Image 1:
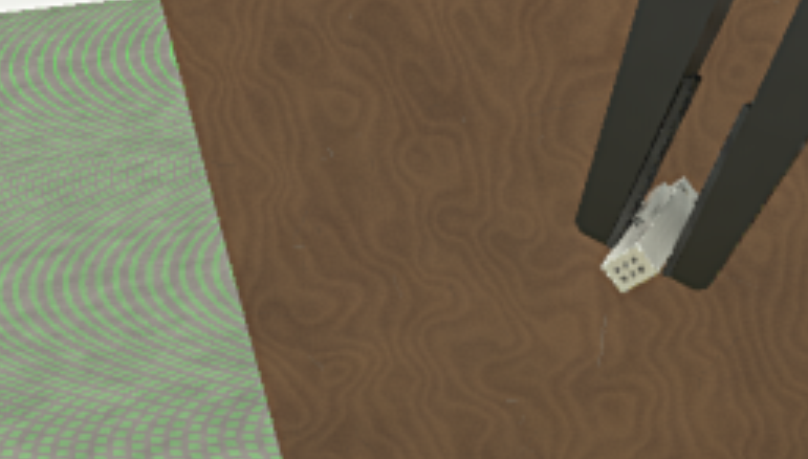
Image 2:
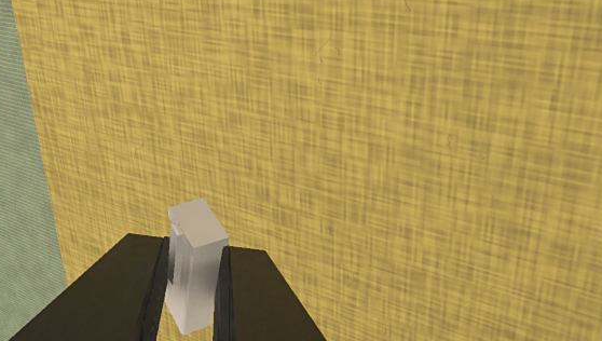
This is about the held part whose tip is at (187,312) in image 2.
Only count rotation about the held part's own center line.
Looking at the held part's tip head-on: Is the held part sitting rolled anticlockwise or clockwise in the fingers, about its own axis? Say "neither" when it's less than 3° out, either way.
clockwise
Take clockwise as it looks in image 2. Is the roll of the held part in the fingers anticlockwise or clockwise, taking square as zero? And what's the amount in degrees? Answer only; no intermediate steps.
anticlockwise, 31°
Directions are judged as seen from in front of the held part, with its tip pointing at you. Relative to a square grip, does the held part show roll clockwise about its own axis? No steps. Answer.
yes
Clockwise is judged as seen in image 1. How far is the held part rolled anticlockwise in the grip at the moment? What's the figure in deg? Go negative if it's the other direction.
-31
